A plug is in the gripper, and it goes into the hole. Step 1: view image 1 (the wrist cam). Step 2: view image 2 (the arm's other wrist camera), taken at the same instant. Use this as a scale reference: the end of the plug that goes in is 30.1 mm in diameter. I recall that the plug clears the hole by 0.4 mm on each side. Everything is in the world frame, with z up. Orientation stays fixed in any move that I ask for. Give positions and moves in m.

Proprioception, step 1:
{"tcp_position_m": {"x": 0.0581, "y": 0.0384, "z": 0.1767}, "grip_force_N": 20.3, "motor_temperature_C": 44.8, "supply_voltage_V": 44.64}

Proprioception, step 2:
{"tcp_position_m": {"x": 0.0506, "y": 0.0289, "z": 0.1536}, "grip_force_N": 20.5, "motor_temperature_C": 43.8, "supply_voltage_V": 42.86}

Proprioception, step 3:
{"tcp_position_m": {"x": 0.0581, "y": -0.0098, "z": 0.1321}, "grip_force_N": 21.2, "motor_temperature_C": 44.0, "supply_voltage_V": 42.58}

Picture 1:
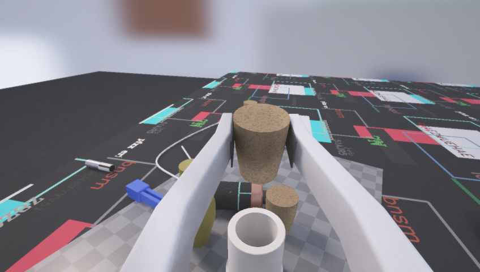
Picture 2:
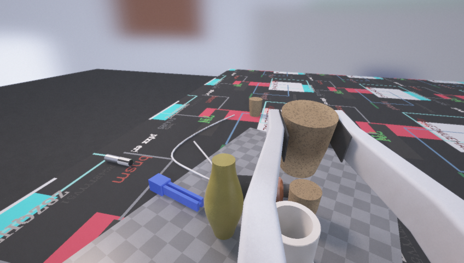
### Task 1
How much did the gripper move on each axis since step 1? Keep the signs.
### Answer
{"x": 0.0000, "y": -0.0482, "z": -0.0446}
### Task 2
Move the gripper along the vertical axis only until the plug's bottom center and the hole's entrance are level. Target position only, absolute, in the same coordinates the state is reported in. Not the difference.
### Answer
{"x": 0.0581, "y": -0.0098, "z": 0.0862}
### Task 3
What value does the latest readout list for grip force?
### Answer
21.2 N
